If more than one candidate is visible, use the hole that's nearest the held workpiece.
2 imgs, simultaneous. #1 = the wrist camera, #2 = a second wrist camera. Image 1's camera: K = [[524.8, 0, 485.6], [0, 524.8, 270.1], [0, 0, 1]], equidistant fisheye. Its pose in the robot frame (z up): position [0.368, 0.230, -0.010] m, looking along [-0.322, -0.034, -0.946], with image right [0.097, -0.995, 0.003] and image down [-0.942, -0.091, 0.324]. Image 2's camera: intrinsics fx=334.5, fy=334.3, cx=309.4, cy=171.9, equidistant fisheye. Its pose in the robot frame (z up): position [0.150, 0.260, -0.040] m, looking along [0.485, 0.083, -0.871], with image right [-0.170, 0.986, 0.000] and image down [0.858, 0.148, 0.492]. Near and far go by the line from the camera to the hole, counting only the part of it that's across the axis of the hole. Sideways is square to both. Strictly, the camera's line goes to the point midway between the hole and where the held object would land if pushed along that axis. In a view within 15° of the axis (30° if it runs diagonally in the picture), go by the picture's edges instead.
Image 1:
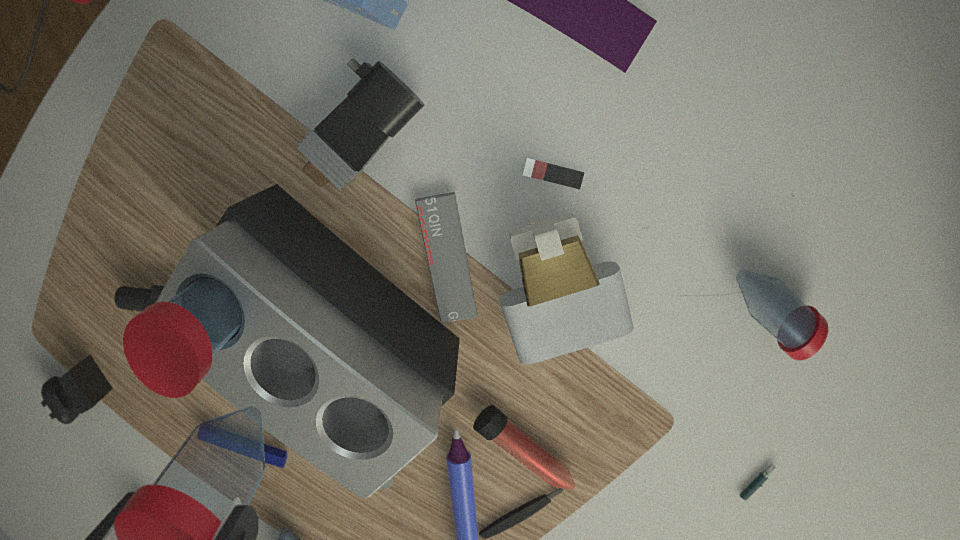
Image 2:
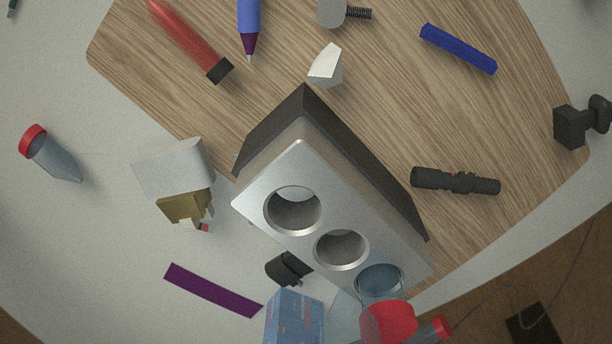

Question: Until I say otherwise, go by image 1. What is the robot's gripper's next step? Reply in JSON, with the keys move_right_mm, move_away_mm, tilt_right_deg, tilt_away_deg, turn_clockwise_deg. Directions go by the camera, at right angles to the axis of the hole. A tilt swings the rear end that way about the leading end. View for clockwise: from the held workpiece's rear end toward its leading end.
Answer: {"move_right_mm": 0.0, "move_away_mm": 0.0, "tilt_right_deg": 0, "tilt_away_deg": 0, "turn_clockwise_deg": 0}
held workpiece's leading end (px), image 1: (253, 414)
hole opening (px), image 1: (280, 373)
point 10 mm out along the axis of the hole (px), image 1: (271, 386)
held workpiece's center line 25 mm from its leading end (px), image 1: (223, 460)
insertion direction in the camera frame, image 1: [0.00, -0.32, 0.95]
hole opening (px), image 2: (341, 250)
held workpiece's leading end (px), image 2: (345, 290)
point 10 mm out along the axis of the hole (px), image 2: (342, 264)
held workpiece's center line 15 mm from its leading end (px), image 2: (347, 315)
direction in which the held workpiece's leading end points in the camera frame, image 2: [0.00, -0.49, 0.87]
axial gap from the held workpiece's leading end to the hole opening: 27.6 mm
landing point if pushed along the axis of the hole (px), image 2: (341, 250)
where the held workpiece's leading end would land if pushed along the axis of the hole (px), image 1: (280, 373)

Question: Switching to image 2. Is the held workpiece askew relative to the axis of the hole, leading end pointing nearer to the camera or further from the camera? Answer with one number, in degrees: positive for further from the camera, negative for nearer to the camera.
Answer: 0
